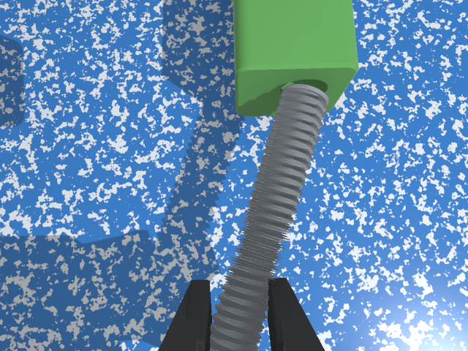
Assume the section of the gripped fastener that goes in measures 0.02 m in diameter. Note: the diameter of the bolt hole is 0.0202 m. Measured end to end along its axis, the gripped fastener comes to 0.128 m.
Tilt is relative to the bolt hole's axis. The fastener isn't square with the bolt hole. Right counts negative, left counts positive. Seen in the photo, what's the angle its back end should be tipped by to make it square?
-19°
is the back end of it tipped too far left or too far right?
left
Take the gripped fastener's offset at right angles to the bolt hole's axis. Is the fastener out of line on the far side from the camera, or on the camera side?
On the camera side, 4.4 mm.
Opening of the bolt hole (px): (303, 90)
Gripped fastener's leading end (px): (305, 95)
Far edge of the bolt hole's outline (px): (304, 99)
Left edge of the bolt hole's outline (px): (279, 92)
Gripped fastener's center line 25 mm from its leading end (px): (289, 151)
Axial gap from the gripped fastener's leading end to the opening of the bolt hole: 4.2 mm
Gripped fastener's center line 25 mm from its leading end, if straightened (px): (309, 153)
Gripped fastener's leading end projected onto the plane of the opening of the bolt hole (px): (305, 85)
